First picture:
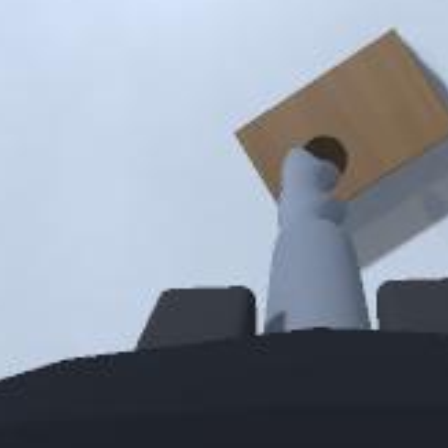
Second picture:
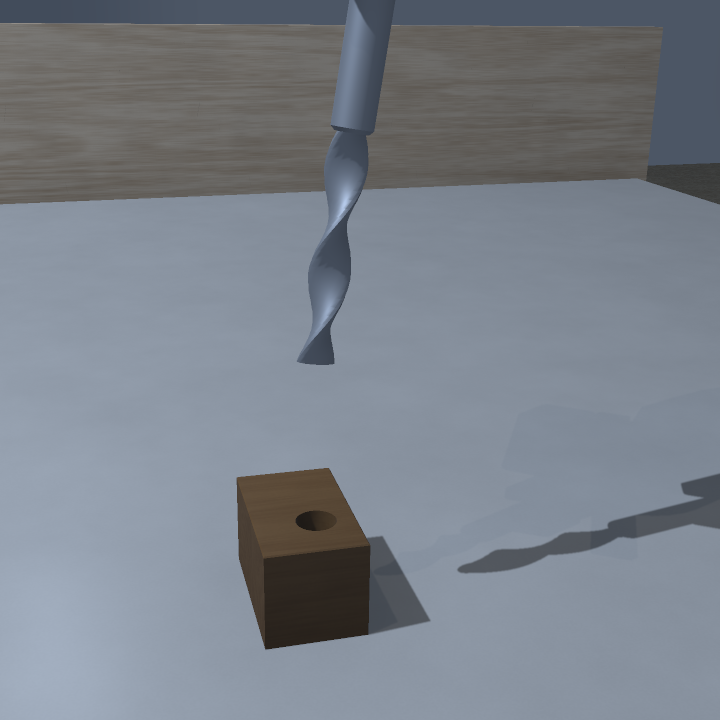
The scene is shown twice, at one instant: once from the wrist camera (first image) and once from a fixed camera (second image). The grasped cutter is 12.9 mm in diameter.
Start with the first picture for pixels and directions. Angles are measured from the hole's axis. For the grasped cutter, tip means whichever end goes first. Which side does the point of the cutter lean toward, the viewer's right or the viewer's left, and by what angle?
The viewer's left, 8°

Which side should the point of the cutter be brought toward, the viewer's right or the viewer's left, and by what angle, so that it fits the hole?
The viewer's right, 8°

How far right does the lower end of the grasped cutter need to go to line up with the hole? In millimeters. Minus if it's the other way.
-3.3

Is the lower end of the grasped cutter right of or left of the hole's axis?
Right

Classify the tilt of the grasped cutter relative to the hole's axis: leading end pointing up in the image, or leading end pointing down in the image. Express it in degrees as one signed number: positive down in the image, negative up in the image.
-6

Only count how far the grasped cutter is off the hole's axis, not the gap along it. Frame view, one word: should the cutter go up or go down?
down
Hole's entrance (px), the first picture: (324, 159)
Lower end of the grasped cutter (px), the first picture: (310, 170)
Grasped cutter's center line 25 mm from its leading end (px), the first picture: (311, 194)
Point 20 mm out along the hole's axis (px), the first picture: (315, 164)
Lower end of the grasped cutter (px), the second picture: (315, 362)
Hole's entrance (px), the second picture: (316, 520)
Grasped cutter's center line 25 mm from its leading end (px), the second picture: (328, 282)
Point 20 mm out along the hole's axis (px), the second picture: (316, 464)
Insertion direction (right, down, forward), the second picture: [-0.01, 0.94, 0.34]
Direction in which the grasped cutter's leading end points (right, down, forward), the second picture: [-0.16, 0.96, 0.24]
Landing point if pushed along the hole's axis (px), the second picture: (315, 515)
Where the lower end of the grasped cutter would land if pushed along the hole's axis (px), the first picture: (335, 154)

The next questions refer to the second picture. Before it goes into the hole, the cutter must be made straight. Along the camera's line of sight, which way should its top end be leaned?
Toward the camera

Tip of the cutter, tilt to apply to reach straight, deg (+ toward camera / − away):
-6°
